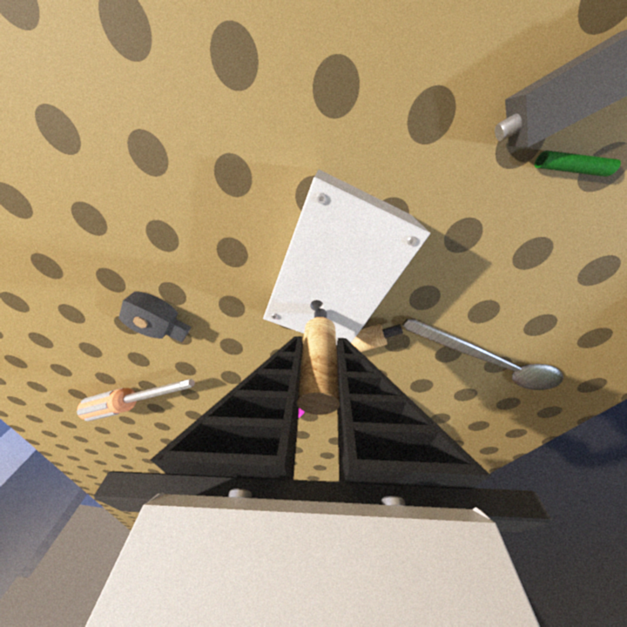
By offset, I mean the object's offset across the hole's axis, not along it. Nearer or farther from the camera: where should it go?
nearer
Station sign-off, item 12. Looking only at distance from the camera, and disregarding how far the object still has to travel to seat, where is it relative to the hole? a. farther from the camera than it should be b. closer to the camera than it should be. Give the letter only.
a
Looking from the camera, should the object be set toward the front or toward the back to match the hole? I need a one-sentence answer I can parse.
It should be set toward the front.
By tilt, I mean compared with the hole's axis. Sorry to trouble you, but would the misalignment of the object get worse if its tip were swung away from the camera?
No
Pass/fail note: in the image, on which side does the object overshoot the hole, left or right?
Right
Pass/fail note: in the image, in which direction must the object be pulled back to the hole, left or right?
Left
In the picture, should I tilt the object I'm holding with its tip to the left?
No
